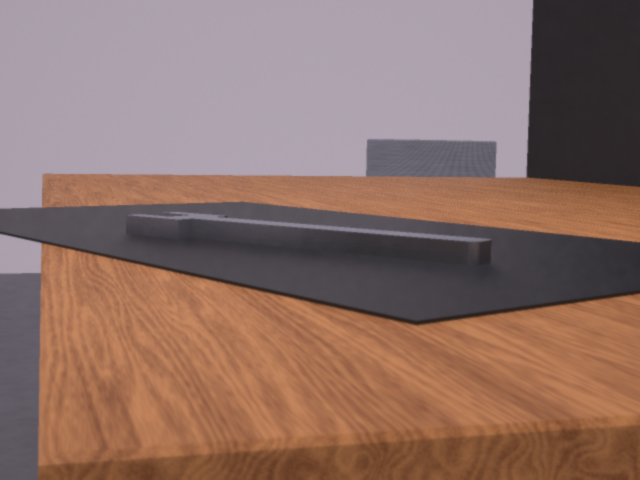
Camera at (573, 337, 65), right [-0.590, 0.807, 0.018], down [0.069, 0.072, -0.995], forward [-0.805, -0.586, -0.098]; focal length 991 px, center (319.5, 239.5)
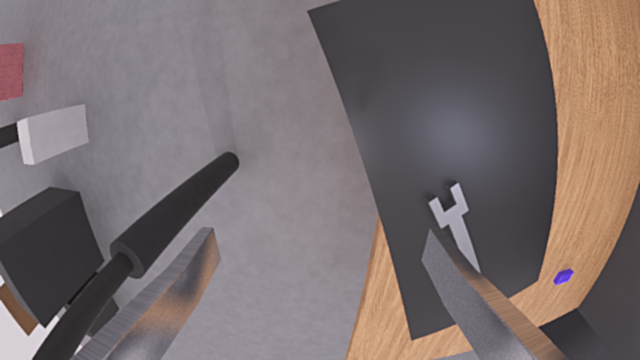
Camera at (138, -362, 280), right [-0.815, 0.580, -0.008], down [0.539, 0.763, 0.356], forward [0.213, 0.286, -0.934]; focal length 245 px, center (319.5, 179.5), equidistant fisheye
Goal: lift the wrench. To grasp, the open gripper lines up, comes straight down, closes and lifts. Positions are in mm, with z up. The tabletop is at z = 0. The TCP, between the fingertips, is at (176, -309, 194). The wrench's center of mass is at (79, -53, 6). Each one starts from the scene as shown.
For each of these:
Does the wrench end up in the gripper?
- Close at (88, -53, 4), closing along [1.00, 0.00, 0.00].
Yes.
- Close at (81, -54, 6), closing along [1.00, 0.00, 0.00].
Yes.
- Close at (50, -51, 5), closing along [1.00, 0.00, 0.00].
Yes.
